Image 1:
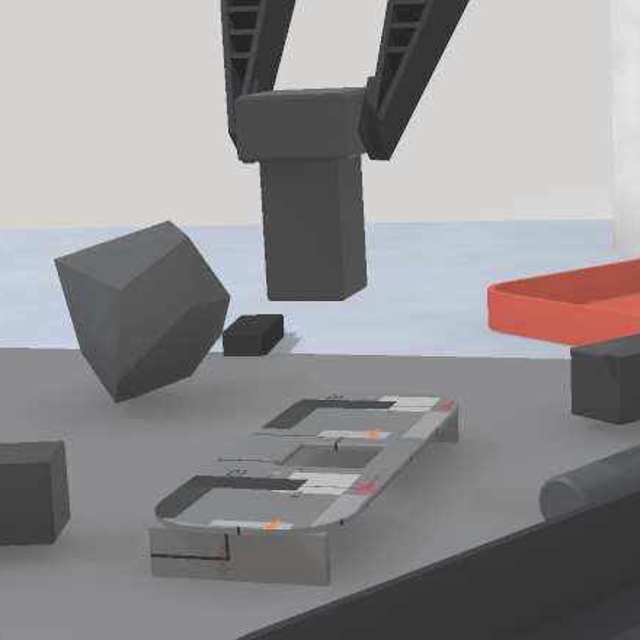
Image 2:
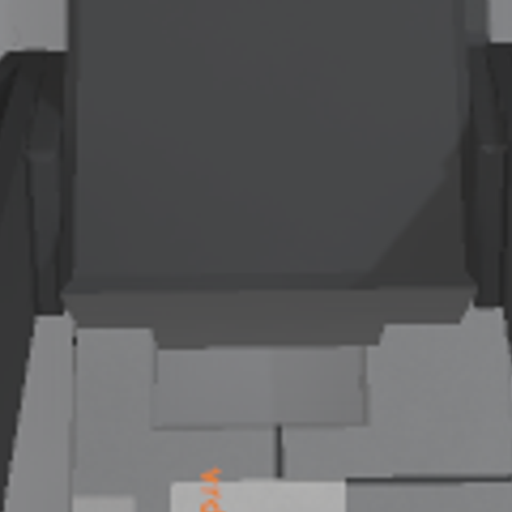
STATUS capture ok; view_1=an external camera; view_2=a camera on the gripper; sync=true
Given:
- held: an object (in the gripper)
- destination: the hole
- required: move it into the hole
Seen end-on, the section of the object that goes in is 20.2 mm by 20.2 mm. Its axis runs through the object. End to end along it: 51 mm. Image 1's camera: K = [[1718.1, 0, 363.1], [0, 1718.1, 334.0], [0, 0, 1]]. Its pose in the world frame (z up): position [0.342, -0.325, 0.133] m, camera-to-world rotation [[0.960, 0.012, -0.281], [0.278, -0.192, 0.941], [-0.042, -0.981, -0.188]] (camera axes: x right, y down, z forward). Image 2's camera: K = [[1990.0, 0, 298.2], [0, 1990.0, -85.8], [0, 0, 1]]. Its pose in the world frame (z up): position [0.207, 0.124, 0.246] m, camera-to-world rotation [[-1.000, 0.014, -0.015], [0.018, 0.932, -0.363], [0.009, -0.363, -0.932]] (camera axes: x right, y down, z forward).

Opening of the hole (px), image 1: (330, 454)
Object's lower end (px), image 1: (318, 294)
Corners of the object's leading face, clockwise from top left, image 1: (270, 301), (294, 288), (364, 288), (343, 301)
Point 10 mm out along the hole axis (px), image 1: (328, 416)
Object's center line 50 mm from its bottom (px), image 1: (307, 96)
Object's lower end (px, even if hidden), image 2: (266, 239)
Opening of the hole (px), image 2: (258, 318)
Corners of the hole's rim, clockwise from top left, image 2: (157, 219), (357, 216), (363, 421), (155, 424)
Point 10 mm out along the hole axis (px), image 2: (257, 302)
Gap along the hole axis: 42.0 mm
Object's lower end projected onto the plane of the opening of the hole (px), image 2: (268, 317)
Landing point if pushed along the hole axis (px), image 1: (326, 454)
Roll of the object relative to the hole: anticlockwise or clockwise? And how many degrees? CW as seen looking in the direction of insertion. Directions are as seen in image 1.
0 degrees
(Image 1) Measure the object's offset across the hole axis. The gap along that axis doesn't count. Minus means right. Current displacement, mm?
1.2 mm
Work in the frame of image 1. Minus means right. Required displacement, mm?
-1.2 mm
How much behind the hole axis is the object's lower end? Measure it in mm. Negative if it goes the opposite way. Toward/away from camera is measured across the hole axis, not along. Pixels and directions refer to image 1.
0.3
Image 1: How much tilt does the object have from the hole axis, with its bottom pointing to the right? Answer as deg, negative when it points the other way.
0
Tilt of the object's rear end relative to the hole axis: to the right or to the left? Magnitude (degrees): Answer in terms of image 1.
0 degrees
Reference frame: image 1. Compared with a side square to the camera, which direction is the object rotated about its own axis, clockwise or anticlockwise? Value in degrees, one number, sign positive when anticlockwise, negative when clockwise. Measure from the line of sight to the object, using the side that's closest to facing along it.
-18
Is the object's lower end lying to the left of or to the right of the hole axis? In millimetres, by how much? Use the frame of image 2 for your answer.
Right, 1.2 mm
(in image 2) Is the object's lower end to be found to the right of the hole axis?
Yes
